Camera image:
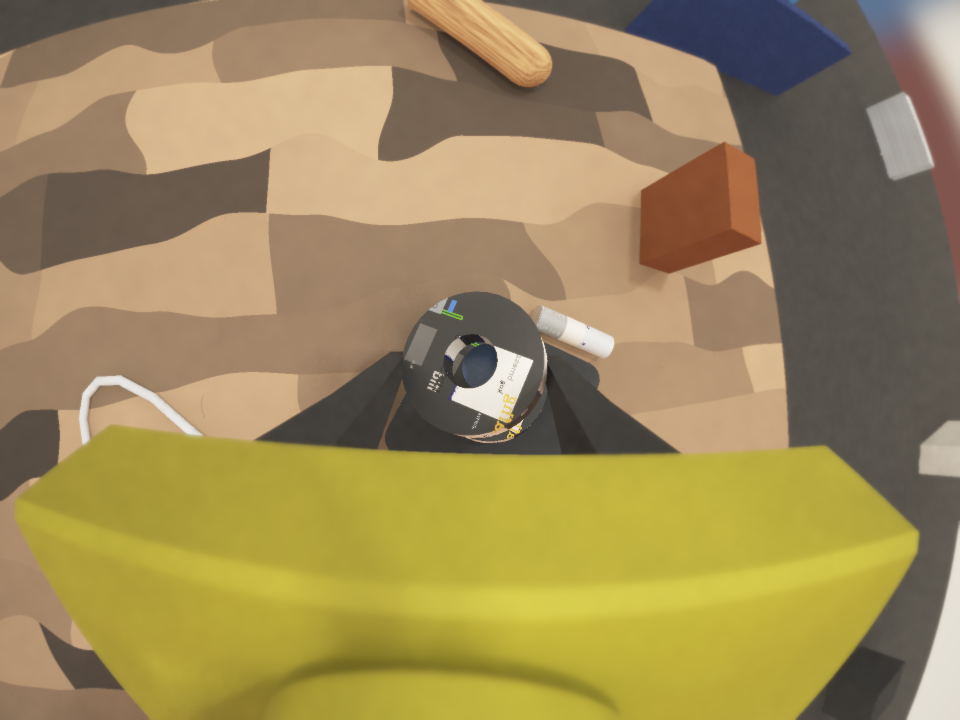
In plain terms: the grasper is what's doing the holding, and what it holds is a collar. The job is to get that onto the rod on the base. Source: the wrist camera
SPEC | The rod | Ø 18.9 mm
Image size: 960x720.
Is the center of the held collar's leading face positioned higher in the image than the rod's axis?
no
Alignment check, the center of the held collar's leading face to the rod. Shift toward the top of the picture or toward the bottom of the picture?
up
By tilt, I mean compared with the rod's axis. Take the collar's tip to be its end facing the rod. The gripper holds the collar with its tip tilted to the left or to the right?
The tip is tilted to the right.
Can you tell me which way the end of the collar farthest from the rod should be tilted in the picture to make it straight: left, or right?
Right
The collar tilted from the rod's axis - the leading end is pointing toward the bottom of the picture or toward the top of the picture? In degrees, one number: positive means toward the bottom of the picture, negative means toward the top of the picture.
-1
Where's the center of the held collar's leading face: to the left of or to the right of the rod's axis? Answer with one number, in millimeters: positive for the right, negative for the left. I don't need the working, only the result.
-3
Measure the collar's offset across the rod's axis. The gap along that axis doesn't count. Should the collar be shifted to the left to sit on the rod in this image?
No
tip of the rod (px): (486, 367)
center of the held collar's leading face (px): (477, 367)
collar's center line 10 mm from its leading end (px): (470, 361)
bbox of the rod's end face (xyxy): [462, 343, 511, 391]
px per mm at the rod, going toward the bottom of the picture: 2.6
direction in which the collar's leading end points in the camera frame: [0.23, 0.23, 0.94]
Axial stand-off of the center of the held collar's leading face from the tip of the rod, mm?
Hard to tell from nearly end-on: about 0 to 15 mm. A side view would settle it.
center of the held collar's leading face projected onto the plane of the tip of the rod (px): (478, 371)
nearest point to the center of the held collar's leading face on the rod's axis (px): (486, 363)
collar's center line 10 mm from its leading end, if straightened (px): (475, 361)
